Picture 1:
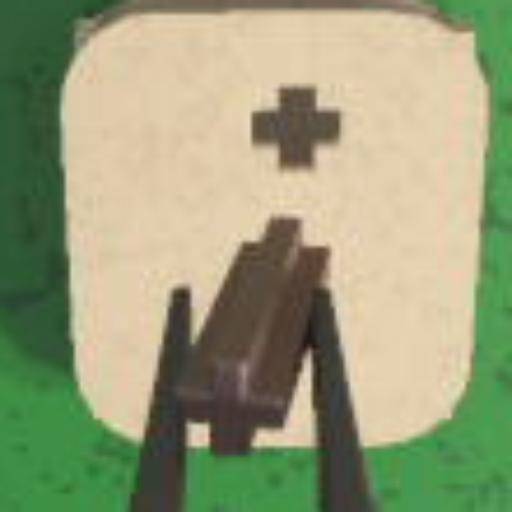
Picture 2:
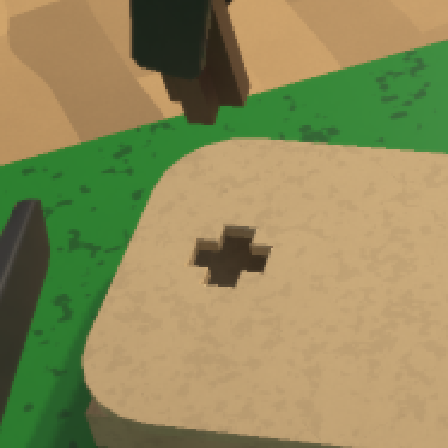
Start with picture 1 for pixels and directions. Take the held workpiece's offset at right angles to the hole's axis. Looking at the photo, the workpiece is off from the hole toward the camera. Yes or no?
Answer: No
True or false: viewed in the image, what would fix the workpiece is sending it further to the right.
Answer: True
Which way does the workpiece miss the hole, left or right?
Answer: left
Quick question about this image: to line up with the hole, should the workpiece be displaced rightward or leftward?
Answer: It should be displaced rightward.
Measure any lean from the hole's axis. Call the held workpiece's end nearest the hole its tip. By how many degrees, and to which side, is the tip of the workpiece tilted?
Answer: 11° to the right
